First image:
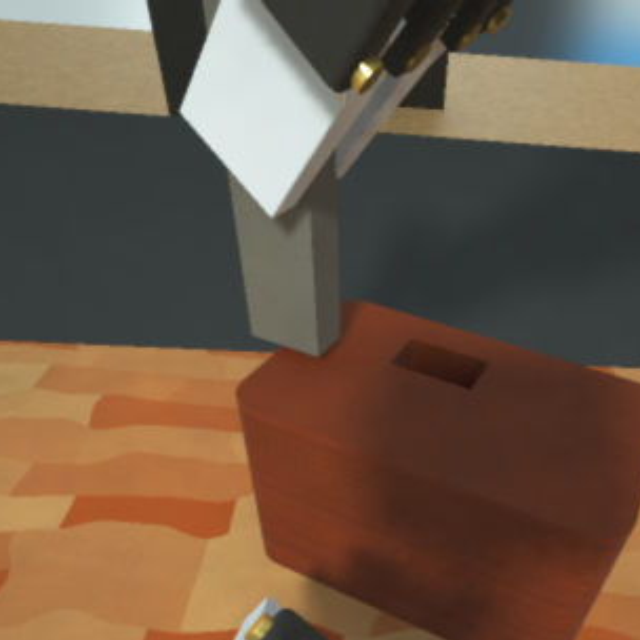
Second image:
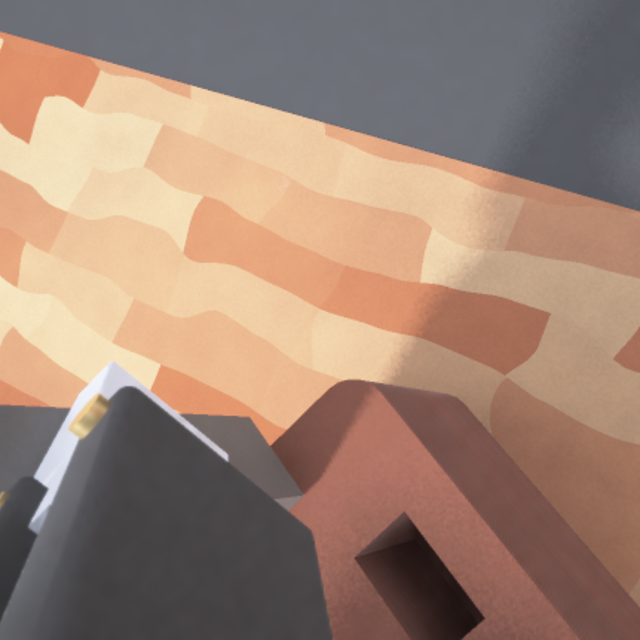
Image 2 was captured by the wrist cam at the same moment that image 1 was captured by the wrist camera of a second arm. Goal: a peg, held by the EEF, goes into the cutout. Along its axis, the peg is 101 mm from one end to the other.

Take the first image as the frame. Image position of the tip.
[296, 335]

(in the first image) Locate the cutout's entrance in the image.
[439, 362]

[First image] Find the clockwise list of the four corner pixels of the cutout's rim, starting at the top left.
[411, 338], [489, 362], [470, 389], [389, 363]

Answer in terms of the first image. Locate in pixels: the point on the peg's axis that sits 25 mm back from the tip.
[287, 231]

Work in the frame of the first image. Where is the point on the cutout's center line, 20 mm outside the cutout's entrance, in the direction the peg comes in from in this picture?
[449, 284]

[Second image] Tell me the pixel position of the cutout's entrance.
[416, 586]

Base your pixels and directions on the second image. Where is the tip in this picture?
[257, 472]

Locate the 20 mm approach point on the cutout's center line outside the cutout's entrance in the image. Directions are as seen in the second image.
[373, 607]

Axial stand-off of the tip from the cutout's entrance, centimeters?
0.29 cm

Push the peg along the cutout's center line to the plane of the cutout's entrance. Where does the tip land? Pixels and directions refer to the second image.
[265, 472]

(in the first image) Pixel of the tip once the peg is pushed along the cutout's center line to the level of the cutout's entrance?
[297, 346]

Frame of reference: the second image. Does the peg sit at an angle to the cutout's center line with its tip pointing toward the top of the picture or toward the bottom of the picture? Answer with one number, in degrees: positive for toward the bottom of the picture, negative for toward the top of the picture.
0

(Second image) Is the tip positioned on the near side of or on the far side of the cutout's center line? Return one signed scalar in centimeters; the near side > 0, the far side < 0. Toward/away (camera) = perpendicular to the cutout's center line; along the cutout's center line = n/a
-2.55

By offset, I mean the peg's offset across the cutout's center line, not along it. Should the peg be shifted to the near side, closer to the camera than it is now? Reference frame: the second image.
Yes

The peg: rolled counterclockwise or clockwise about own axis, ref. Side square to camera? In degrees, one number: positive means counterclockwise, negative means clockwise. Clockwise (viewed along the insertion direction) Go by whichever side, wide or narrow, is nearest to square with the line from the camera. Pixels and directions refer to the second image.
36

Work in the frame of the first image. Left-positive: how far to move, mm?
-35.1 mm

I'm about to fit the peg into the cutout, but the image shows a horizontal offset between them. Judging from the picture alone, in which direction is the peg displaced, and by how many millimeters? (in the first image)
Left, 35.1 mm.
